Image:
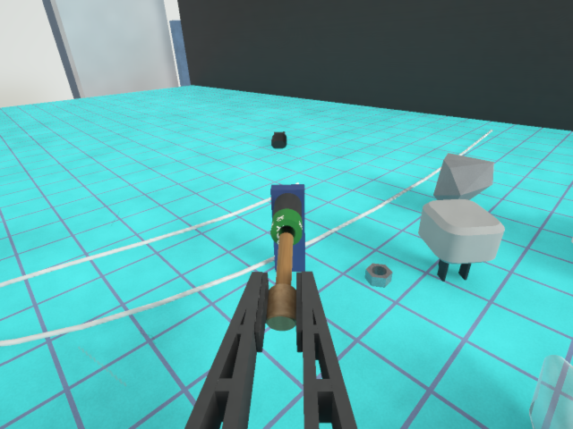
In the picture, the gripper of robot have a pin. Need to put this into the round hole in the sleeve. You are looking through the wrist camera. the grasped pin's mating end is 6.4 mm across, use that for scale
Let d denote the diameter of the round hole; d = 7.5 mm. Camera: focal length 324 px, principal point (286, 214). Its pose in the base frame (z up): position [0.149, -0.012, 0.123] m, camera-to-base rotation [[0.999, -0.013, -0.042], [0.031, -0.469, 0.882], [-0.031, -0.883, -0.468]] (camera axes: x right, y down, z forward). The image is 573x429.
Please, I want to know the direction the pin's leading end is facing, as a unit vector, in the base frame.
[0.02, 0.97, 0.24]
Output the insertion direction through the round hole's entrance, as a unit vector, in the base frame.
[0.00, 1.00, 0.00]
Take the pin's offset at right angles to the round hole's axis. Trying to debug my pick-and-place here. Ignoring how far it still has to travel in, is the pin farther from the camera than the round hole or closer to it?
Farther
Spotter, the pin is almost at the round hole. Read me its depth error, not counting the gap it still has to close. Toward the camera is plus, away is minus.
-1.2 mm
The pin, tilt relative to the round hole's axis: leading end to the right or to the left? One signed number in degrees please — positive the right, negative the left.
0
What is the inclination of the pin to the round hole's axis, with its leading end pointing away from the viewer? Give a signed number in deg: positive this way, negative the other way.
-14
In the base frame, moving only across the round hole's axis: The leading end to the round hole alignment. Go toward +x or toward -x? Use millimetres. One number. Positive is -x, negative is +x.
-0.1
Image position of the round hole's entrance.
(286, 233)
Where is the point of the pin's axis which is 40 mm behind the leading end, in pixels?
(281, 313)
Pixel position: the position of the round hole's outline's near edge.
(286, 226)
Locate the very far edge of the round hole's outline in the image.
(285, 240)
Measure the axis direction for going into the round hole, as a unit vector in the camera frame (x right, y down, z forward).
[0.03, -0.47, 0.88]
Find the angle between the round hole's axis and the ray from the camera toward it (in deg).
31°
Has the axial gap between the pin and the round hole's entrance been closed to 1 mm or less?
Yes
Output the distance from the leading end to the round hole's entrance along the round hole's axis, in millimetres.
0.7 mm
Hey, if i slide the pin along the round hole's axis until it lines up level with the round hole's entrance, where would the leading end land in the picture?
(286, 235)
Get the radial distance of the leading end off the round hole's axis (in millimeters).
1.2 mm
